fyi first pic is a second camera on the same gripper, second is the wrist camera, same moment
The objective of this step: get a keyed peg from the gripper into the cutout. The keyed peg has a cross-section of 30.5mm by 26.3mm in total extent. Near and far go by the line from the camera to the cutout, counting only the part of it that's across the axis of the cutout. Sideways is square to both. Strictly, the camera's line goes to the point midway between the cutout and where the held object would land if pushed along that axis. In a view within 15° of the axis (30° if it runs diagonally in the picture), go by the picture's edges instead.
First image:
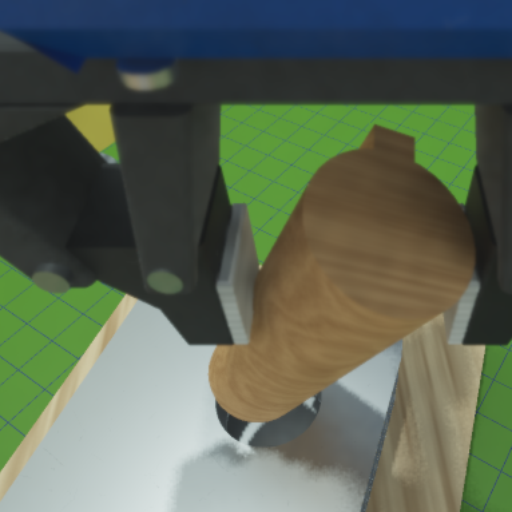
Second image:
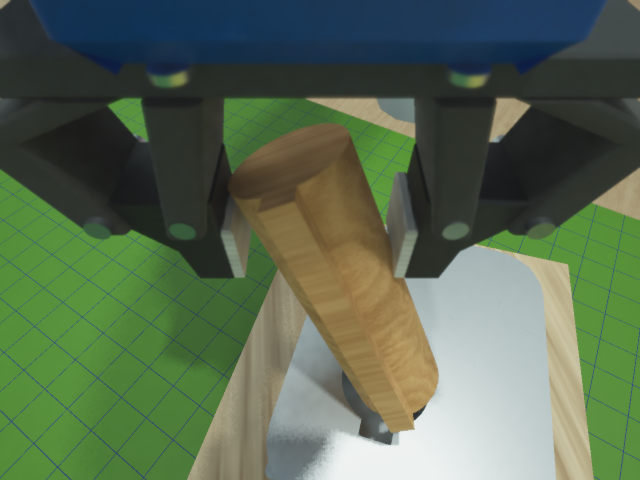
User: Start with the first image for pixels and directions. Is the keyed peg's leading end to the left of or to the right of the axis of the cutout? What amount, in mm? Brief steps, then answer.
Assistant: Tip at (258,373), cutout at (268,396)
Gap along the axis ≈ 10.0 mm
Pushed straight in, it lands at (262,390)
Its miss has a component of 4.3 px left
Scale that way ≈ 3.6 px/mm
Offset = 4.3 / 3.6 = 1.2 mm
Final answer: 1.2 mm left
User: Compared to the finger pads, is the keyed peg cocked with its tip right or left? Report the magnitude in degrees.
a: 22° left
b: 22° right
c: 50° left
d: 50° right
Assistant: a
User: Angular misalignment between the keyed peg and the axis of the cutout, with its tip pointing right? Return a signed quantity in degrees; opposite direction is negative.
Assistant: -16
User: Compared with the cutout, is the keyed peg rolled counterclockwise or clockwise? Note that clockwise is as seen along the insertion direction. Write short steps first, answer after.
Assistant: Across its tip, its midline runs from (209,365) to (303,380)
Matched to the cutout, that would run from (213,352) to (301,392)
So it's rolled about 16° counterclockwise
Final answer: Counterclockwise
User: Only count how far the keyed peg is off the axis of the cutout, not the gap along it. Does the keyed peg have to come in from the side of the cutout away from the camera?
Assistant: Yes
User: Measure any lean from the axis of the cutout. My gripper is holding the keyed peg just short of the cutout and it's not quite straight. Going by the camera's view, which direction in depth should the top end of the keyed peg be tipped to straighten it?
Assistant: Away from the camera
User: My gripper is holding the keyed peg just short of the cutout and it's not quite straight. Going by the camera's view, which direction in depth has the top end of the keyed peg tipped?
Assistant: Toward the camera
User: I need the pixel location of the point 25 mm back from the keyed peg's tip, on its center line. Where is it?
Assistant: (283,346)
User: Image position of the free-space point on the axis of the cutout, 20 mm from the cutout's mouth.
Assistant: (259,359)
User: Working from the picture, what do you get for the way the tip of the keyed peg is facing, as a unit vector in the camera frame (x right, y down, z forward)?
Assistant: [-0.38, 0.37, 0.85]
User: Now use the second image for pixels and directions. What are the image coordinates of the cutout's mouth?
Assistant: (385,380)
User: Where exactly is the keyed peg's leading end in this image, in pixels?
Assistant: (396,376)
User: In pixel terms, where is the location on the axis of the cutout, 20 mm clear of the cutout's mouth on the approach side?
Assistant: (394,358)
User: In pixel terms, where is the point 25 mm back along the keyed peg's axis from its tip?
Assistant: (372,328)
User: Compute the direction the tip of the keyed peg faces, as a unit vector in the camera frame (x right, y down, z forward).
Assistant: [0.38, 0.73, 0.57]
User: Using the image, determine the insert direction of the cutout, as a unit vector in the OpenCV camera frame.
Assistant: [0.00, 0.61, 0.79]
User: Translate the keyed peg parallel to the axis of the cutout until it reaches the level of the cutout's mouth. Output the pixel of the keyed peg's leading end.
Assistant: (391,386)
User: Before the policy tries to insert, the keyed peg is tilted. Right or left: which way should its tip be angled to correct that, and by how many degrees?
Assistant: Left, 26 degrees
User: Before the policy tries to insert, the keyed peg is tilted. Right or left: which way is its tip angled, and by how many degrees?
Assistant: Right, 26 degrees
